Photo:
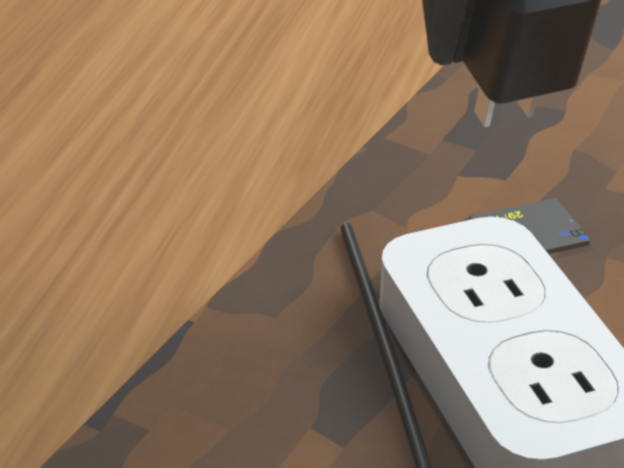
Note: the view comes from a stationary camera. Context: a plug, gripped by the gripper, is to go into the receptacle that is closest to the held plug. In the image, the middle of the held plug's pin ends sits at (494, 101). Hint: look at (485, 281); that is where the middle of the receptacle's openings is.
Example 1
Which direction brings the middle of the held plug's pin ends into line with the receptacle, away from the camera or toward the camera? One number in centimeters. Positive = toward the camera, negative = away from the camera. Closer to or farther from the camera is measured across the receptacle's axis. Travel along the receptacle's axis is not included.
+0.5

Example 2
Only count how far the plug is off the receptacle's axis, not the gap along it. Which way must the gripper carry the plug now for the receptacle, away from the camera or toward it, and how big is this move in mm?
Toward the camera, 5 mm.

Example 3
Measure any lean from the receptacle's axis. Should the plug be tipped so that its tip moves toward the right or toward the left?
Its tip should move toward the right.

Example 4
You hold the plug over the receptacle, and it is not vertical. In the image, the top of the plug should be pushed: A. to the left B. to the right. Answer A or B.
A

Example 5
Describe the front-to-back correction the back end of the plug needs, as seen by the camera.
Leaning away from the camera

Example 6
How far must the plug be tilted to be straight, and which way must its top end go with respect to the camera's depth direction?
10 degrees, top end away from the camera

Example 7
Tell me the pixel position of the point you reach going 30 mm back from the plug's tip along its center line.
(515, 13)

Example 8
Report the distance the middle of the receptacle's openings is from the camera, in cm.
38.0 cm

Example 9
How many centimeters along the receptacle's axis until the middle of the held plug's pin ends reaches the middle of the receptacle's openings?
5.8 cm

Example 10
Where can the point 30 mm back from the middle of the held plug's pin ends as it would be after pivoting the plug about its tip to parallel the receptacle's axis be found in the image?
(506, 0)

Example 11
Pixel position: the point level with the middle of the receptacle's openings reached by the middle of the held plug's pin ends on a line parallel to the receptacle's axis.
(475, 268)

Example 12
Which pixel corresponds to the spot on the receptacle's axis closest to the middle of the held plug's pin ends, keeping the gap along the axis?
(505, 114)
